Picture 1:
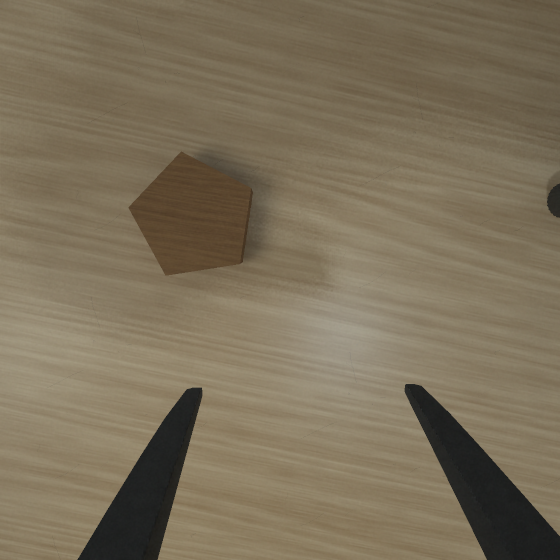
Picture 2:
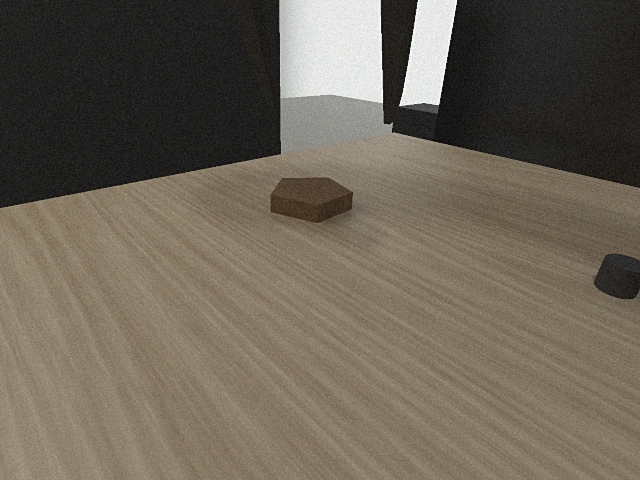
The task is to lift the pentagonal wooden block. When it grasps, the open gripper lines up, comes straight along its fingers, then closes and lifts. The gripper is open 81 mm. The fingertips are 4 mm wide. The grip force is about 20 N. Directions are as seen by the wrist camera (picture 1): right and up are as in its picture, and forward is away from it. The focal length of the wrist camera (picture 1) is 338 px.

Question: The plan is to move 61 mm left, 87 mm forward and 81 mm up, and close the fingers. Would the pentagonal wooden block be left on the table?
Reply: No

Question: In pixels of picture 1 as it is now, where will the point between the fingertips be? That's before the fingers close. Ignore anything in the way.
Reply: [200, 222]

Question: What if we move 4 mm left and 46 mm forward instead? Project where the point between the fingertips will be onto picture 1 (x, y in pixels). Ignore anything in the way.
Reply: [291, 361]

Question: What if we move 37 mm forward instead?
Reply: [298, 365]

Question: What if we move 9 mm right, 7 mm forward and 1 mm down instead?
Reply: [322, 387]

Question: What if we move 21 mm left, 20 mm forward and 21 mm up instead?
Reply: [255, 330]

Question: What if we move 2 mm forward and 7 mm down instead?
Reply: [303, 404]

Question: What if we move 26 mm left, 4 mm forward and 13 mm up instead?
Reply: [240, 354]

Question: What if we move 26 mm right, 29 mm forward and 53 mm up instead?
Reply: [352, 260]
